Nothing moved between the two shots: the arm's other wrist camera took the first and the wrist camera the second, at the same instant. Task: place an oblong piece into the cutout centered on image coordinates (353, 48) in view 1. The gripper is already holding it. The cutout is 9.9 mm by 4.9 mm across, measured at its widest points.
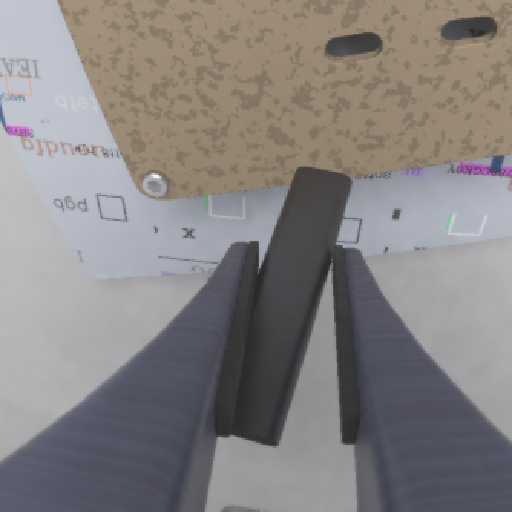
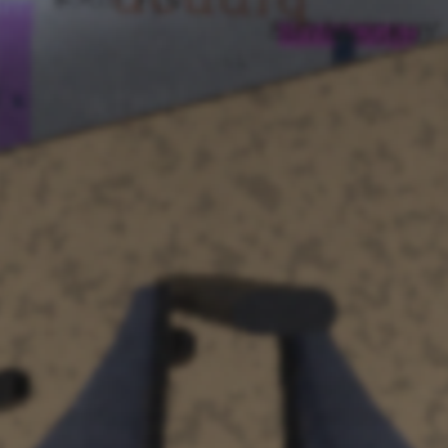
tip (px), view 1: (323, 178)
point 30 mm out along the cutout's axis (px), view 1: (362, 150)
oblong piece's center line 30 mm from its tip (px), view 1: (264, 361)
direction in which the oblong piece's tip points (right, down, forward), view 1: [0.25, -0.68, 0.69]
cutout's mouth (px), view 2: (156, 351)
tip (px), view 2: (190, 291)
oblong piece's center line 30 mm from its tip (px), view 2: (258, 305)
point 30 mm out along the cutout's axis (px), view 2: (148, 431)
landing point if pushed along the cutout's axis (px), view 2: (190, 251)
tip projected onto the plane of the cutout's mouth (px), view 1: (325, 106)
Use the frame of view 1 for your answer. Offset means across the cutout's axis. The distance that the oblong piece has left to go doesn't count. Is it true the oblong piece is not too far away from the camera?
No
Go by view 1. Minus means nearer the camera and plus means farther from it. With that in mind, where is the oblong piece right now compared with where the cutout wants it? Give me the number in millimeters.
+11.3 mm
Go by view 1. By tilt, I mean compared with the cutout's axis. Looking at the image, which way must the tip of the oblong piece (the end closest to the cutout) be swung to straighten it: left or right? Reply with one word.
left
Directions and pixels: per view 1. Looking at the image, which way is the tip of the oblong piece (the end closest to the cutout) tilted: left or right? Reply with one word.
right
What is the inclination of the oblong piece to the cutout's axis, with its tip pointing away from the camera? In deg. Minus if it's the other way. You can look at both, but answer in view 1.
-9
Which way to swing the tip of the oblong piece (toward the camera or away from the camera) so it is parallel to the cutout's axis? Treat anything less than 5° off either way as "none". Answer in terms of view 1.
away
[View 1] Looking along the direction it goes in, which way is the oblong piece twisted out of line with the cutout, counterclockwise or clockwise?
It's twisted 14° clockwise out of line.
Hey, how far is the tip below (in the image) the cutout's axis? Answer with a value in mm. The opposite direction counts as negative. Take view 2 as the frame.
-11.8
